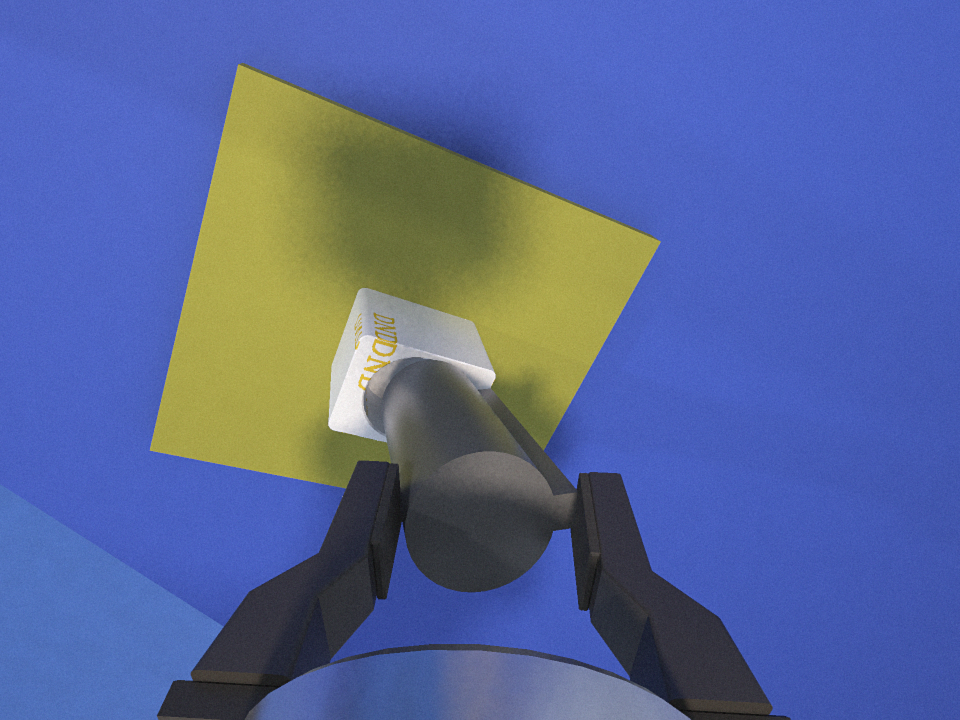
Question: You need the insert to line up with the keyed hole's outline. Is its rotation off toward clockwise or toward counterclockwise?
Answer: It's off toward counterclockwise.
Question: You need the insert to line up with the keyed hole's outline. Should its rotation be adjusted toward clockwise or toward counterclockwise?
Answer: It should be adjusted toward clockwise.
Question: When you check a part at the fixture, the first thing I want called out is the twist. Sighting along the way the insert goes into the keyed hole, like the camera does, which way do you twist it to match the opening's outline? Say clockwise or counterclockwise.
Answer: clockwise
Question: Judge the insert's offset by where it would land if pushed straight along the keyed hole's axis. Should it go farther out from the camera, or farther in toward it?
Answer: Farther out from the camera, 1.1 mm.
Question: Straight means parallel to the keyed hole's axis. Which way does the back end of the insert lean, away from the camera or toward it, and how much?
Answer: Toward the camera, 15.1 degrees.
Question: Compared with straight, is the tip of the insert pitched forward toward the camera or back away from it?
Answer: The tip is pitched back away from the camera.
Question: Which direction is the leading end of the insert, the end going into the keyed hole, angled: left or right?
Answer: left
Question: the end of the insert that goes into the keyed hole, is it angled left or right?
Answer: left
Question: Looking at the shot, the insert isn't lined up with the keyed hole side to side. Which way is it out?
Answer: Right
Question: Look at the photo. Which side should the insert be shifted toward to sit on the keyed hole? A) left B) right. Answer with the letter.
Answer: A
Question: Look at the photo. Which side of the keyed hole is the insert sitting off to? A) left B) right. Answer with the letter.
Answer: B
